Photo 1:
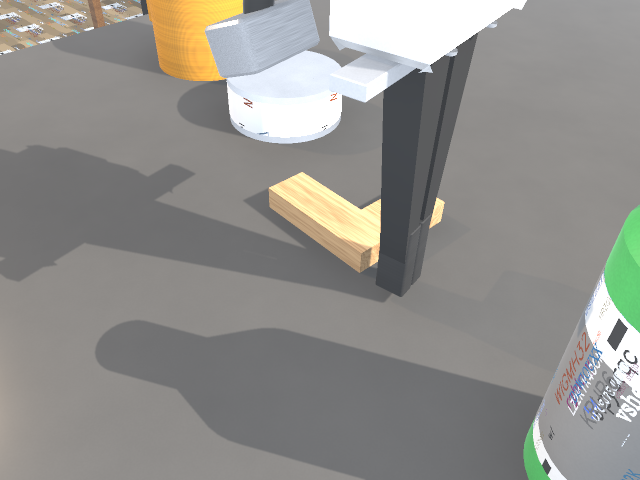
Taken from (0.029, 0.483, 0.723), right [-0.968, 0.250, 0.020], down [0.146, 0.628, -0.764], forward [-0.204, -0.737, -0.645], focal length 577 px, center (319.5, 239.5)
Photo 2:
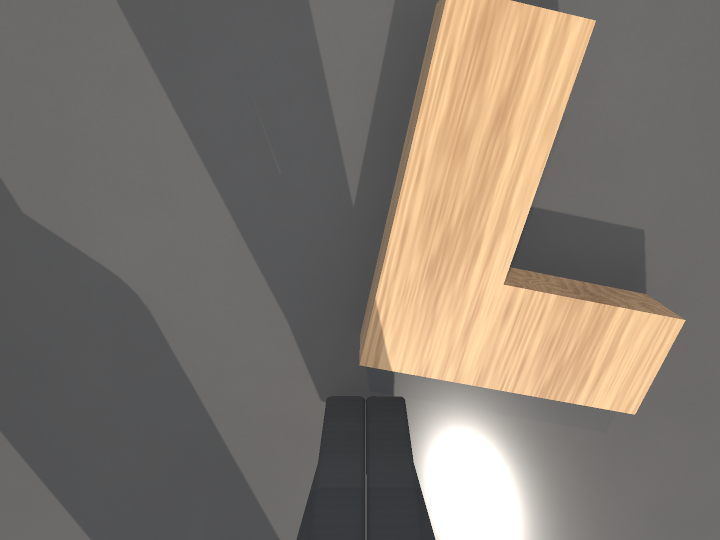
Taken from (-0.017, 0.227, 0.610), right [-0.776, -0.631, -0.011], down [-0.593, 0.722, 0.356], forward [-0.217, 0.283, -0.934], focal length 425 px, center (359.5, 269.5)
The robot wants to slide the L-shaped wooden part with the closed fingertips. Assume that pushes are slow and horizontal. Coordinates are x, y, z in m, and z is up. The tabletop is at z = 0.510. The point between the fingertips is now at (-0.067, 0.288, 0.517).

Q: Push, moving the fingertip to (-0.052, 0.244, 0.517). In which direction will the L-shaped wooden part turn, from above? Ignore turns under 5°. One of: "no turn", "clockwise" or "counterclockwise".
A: clockwise

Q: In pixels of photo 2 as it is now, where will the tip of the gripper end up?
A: (433, 270)

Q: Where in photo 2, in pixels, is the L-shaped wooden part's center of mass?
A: (493, 258)

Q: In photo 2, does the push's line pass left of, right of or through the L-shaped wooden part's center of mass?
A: Left of it
